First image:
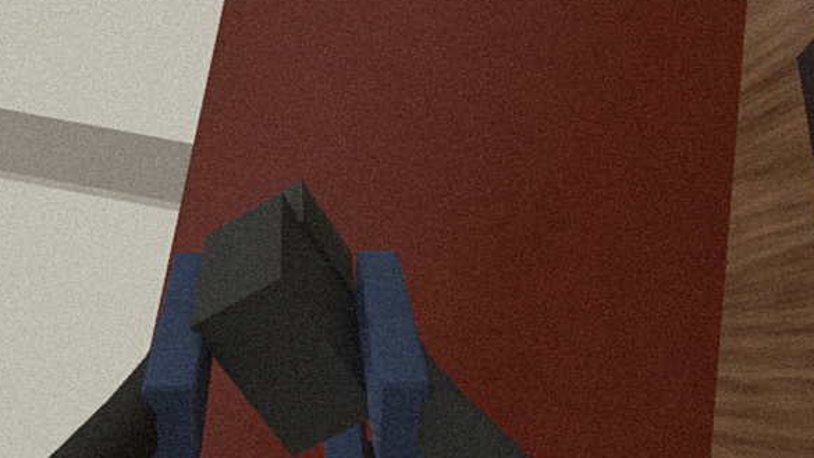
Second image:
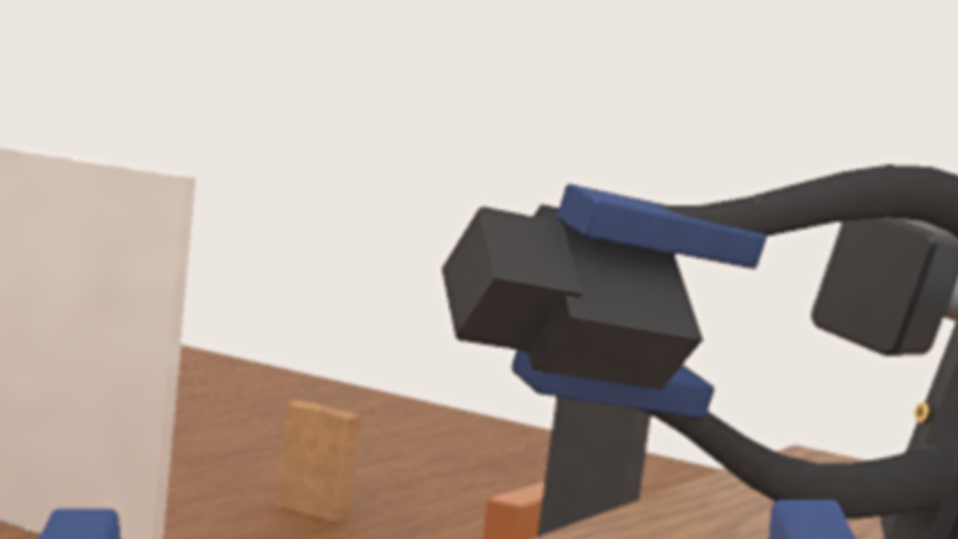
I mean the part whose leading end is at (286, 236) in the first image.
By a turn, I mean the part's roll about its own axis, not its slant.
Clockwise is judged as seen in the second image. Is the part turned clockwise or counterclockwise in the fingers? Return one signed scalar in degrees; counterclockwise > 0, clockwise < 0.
-32
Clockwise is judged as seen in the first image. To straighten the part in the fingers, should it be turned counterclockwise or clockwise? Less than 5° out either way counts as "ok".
Clockwise
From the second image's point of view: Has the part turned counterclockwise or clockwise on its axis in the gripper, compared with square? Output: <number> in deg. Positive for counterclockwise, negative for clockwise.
-32
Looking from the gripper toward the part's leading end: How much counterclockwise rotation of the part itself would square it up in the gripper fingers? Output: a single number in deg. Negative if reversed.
-32
